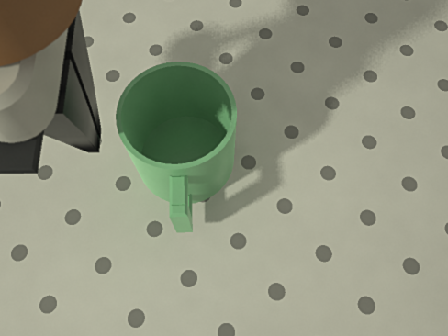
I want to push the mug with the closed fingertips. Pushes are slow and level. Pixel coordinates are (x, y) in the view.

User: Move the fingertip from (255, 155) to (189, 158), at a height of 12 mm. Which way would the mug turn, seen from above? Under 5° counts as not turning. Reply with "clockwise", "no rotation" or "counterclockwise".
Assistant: no rotation
